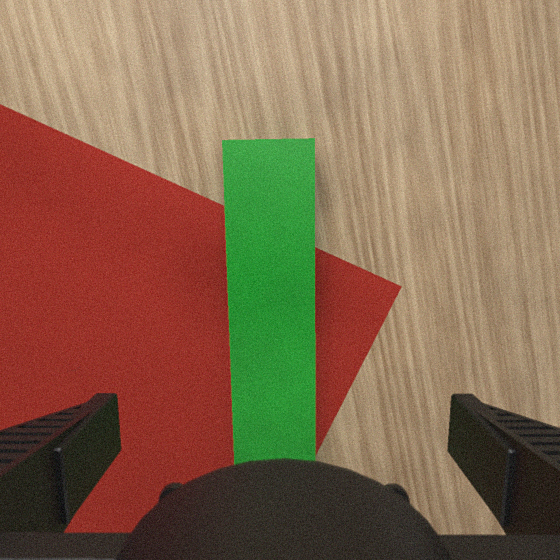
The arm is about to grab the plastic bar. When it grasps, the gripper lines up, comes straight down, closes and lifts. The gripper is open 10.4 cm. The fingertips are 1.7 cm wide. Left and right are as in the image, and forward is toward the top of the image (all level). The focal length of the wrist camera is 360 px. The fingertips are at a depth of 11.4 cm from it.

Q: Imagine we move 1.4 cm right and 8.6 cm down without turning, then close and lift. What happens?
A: It's held firmly, and lifts cleanly.
